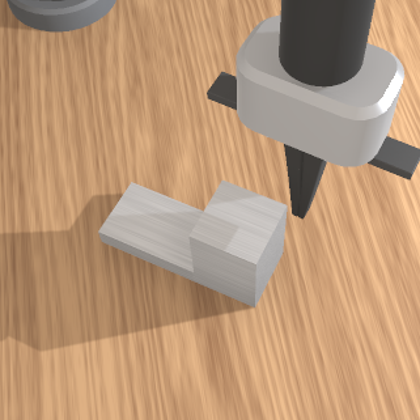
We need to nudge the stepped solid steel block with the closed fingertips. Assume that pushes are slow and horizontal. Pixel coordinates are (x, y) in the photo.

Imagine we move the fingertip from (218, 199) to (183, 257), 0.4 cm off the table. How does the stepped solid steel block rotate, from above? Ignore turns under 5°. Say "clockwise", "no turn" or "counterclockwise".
counterclockwise
